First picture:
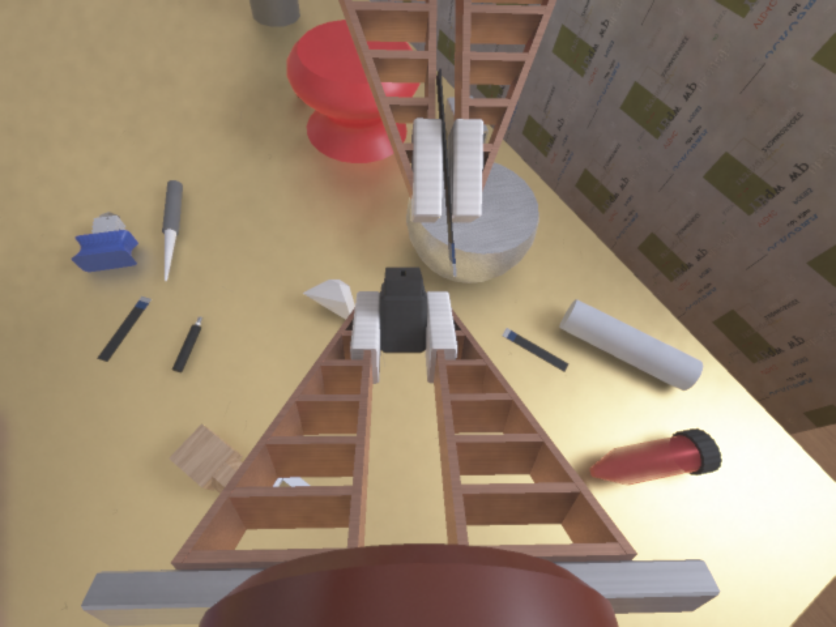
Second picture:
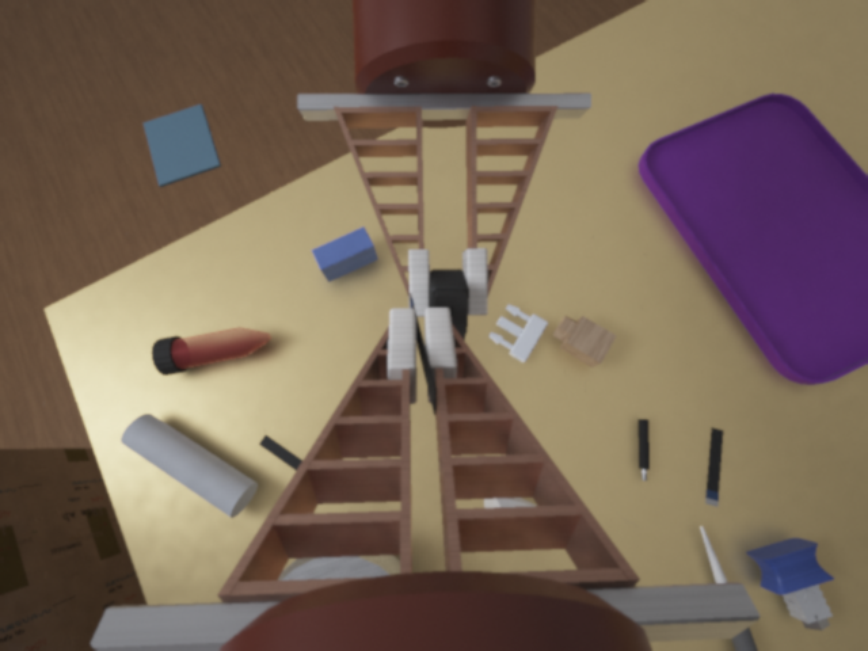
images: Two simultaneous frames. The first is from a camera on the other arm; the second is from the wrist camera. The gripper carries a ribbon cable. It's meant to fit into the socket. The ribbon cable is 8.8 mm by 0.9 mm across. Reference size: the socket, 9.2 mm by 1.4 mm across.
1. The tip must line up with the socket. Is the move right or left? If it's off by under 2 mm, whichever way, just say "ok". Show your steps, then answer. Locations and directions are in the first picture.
Tip at (453, 273), socket at (403, 273)
Gap along the axis ≈ 1.4 mm
Pushed straight in, it lands at (453, 278)
Its miss has a component of 50.1 px right
Scale that way ≈ 3.13 px/mm
Offset = 50.1 / 3.13 = 16.0 mm
Answer: left
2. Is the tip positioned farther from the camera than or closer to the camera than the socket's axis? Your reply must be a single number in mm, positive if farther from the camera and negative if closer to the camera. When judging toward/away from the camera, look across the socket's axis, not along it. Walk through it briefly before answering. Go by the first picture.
The first picture: tip at (453, 273), socket at (403, 273)
The second picture: tip at (410, 303), socket at (450, 318)
Let g be the gap along the axis, d the offset away from the first picture's camera, and s the offset to the right in the first picture
s ≈ 16.0 mm
In the first picture it looks -0.1 mm out along the axis: 0.98 g + 0.21 d - 0.01 s = -0.1
In the second picture it looks -8.3 mm out along the axis: 0.48 g + 0.85 d - 0.23 s = -8.3
Solving: g = 1.4 mm, d = -6.2 mm
Answer: -6.2
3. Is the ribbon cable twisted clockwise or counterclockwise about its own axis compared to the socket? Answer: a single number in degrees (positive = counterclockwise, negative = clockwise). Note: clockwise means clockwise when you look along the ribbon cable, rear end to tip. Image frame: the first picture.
0
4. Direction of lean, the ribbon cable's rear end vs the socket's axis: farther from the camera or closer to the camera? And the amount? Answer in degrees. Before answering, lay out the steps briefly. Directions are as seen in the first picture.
Tip at (453, 273)
50 mm back along its center line: (440, 98)
If it were straight, that would be at (460, 96)
The difference has a component of 0.2 px farther from the camera
At about 0.74 px/mm, that's 0.2 / 0.74 = 0.3 mm
Its rear end leans asin(0.3 / 50) = 0° that way
Answer: 0°
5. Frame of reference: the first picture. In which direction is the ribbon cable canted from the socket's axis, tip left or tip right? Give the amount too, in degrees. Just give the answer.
right, 6°
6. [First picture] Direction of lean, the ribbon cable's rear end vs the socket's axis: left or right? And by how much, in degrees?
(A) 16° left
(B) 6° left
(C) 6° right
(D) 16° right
B
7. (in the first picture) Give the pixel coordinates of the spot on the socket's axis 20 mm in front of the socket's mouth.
(403, 210)
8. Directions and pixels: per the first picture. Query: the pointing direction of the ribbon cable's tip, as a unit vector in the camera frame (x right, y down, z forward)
[0.10, 0.96, 0.27]
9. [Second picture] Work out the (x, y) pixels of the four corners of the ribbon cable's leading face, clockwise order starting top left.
(408, 293), (411, 292), (411, 313), (409, 314)
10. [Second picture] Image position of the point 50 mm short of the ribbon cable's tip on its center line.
(431, 387)
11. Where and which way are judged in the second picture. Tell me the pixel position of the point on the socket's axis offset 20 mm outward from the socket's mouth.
(456, 346)
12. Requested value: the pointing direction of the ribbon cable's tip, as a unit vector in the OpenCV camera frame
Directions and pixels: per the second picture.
[-0.15, -0.47, 0.87]
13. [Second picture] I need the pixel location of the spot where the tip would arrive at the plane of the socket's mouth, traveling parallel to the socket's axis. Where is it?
(410, 301)
